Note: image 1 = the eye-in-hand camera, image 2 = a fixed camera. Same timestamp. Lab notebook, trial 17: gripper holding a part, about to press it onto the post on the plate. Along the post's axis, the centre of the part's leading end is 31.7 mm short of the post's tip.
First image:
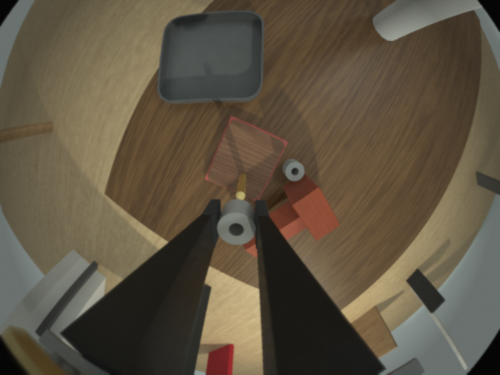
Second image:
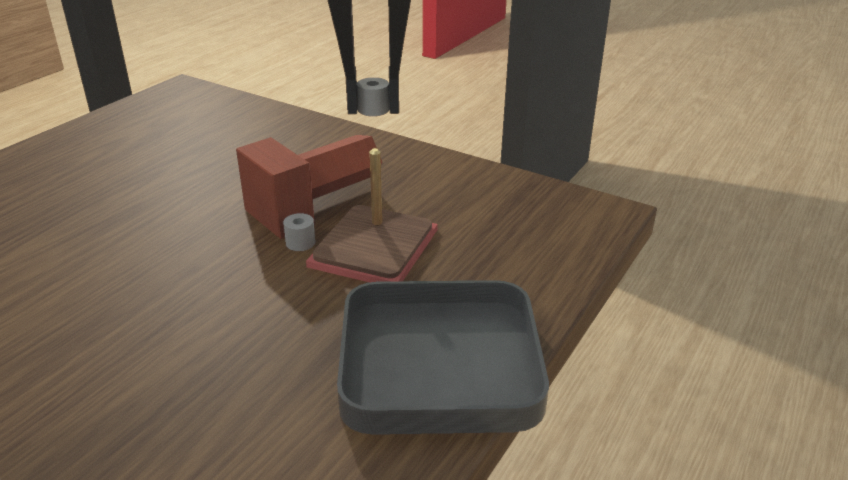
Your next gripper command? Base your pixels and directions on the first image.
It's lined up and straight, so guide it straight on.
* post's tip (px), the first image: (240, 196)
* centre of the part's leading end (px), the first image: (238, 214)
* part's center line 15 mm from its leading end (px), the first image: (236, 225)
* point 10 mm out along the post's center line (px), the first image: (239, 201)
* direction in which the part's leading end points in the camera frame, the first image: [0.01, -0.29, 0.96]
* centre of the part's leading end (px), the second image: (373, 110)
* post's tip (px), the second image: (374, 149)
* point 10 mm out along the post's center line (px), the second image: (374, 137)
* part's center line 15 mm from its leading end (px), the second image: (372, 90)
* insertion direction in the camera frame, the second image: [-0.01, 0.83, 0.55]
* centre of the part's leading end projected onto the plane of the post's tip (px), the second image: (374, 149)
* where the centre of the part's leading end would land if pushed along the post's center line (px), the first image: (240, 196)
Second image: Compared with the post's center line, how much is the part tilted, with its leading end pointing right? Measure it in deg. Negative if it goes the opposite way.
0.0
